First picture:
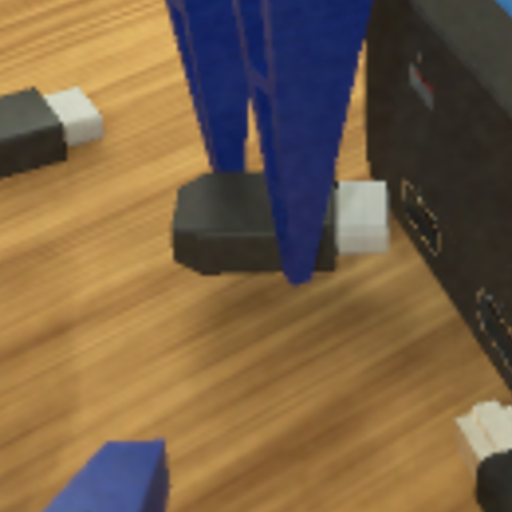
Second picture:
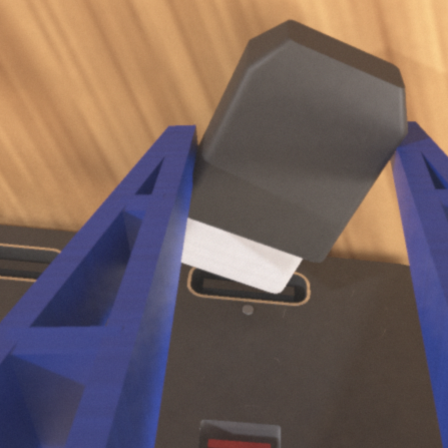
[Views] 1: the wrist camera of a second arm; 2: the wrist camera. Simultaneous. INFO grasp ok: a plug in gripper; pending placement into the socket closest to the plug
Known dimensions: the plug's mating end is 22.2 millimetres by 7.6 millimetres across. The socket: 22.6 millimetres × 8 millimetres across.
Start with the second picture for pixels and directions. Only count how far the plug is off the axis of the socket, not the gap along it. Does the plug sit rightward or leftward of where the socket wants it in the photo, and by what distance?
Leftward, 4.6 mm
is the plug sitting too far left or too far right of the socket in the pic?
too far left
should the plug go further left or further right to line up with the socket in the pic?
further right
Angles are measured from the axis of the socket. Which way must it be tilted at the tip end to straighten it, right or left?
right
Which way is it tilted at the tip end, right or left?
left
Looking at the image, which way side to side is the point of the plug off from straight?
Left
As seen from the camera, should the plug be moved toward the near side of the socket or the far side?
far
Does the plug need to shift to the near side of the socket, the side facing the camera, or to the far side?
far
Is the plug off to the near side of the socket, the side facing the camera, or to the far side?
near
